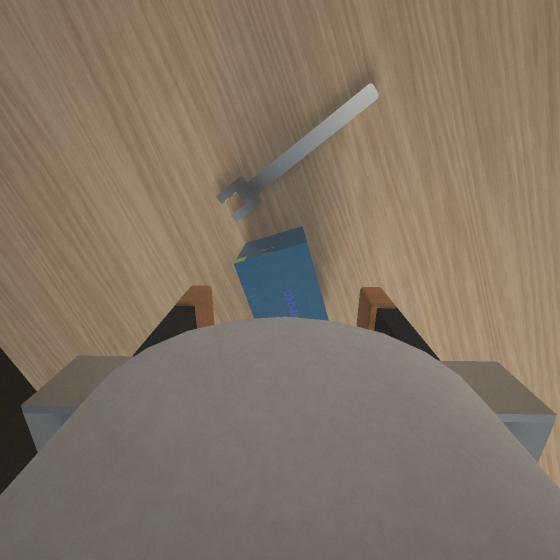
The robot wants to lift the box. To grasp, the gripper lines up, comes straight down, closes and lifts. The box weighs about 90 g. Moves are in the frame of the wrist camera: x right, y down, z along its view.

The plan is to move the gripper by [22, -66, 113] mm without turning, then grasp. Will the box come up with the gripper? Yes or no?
No

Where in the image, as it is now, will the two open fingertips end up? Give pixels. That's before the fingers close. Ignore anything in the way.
[269, 218] and [348, 218]

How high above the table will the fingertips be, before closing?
33 mm

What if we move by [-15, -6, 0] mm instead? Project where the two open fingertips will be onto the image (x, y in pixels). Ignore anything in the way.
[180, 298] and [324, 299]

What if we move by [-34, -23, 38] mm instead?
[171, 264] and [282, 265]

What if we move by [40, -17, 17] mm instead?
[299, 275] and [427, 276]

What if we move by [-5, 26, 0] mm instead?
[202, 367] and [346, 369]

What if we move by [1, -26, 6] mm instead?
[218, 254] and [355, 255]

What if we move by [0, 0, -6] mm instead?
[210, 312] and [361, 314]

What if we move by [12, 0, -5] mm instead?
[237, 312] and [387, 314]

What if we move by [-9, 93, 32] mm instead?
[211, 469] and [327, 472]
